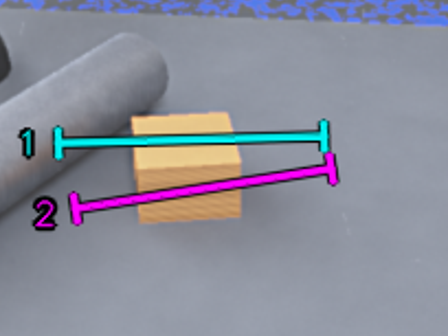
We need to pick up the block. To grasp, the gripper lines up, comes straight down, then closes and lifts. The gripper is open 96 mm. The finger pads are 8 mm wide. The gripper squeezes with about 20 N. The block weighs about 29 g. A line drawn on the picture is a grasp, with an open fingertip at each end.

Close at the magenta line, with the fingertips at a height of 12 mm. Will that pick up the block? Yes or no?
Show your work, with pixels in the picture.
Open fingertips: (75, 208) and (331, 168)
Way in: clear.
The fingers overlap it by 11 mm from their tips.
Width at the pads: 36 mm
Once gripped, the pads press on it head-on.
Weight: about 29 g
Center of mass: (184, 166), 18 mm horizontally from the middle of where it's gripped
The pads can hold that.
Answer: Yes
